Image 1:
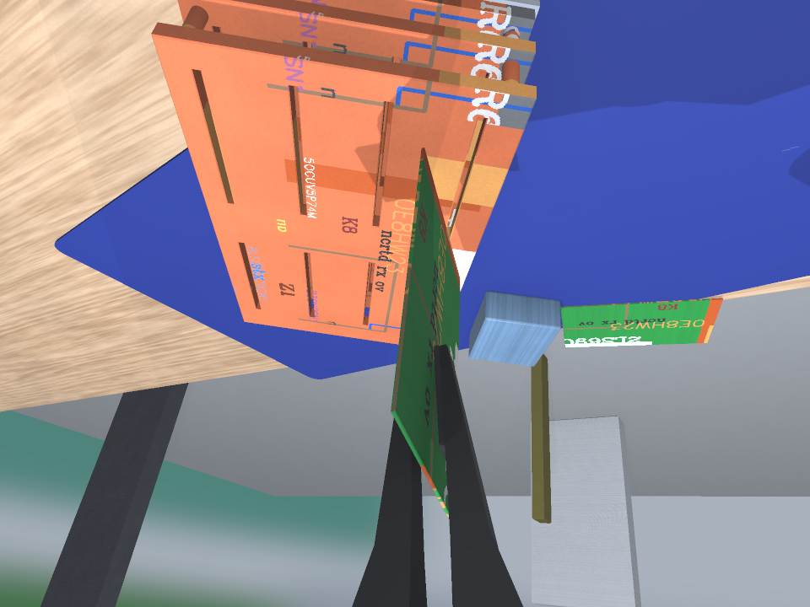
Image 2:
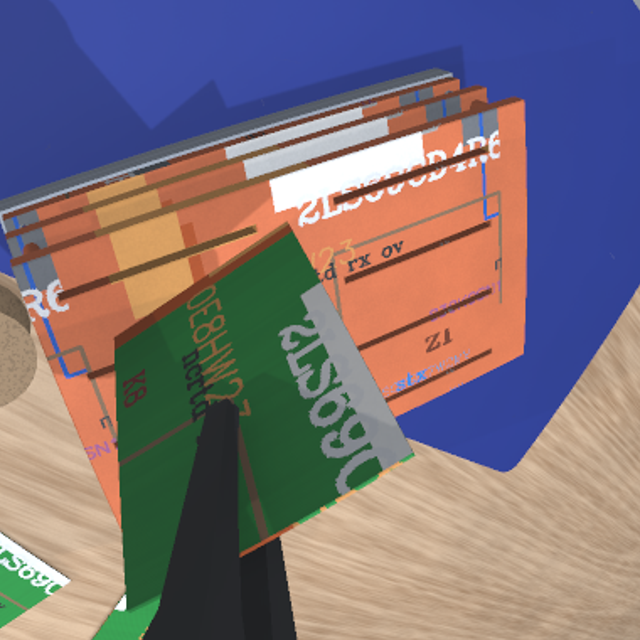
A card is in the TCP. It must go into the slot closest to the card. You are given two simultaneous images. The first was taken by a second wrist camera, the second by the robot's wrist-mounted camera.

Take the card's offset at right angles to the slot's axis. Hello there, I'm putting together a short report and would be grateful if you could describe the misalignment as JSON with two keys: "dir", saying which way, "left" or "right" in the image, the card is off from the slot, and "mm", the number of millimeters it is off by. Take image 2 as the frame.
{"dir": "right", "mm": 7.7}
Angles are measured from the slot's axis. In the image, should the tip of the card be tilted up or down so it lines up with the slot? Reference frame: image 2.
down
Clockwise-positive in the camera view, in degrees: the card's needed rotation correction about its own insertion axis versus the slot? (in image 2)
23°
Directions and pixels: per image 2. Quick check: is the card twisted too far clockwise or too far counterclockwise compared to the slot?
counterclockwise
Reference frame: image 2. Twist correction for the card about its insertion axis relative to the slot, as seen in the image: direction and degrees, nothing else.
clockwise 23°
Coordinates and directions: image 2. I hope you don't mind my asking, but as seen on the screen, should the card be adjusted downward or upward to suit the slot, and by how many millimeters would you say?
Upward, 2.8 mm
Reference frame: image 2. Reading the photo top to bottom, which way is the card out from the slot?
Toward the bottom
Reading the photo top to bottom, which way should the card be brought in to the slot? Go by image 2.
Toward the top
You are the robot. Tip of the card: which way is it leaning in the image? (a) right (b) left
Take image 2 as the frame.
a
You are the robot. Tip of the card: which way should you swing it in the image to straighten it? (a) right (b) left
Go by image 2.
b
